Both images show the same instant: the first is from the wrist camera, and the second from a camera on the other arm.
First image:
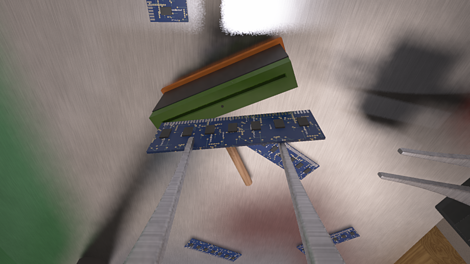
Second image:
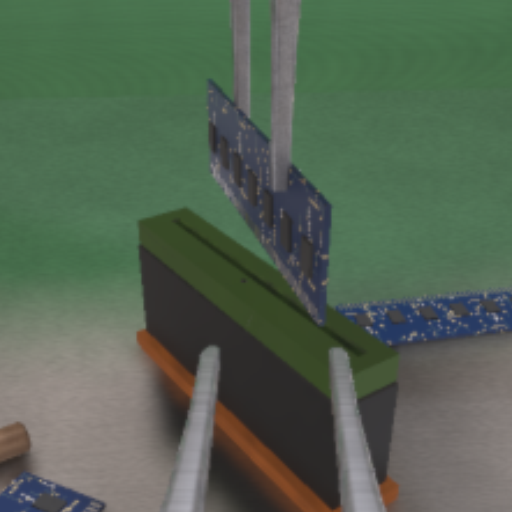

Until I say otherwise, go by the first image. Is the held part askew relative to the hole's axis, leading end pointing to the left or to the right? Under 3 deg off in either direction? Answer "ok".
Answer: ok
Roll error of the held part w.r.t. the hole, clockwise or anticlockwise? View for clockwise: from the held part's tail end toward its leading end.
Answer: Clockwise
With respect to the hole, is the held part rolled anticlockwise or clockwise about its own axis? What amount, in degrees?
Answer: 17 deg clockwise
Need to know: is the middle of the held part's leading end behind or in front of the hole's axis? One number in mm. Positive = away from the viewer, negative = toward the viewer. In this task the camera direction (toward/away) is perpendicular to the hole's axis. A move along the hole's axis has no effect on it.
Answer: 0.9
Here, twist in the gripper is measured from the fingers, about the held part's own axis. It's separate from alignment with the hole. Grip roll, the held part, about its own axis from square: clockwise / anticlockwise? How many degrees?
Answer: 6 deg anticlockwise
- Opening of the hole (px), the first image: (219, 101)
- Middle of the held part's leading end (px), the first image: (234, 117)
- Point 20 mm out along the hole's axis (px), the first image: (217, 114)
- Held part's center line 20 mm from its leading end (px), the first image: (233, 134)
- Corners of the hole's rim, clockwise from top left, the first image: (163, 121), (282, 75), (283, 78), (165, 123)
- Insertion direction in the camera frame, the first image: [0.01, -0.57, 0.82]
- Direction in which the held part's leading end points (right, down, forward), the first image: [0.01, -0.57, 0.82]
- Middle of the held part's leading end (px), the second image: (257, 235)
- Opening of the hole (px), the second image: (256, 277)
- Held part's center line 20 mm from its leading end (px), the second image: (257, 168)
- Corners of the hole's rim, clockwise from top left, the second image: (176, 222), (182, 220), (360, 348), (353, 351)
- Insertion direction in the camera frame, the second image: [-0.01, 0.83, 0.55]
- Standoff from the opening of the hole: 20.0 mm
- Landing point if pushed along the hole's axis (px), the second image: (257, 295)
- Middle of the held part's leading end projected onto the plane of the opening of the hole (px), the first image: (234, 103)
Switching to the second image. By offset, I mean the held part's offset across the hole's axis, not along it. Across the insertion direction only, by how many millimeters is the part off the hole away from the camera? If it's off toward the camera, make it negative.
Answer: -11.0 mm
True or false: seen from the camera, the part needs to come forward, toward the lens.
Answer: False
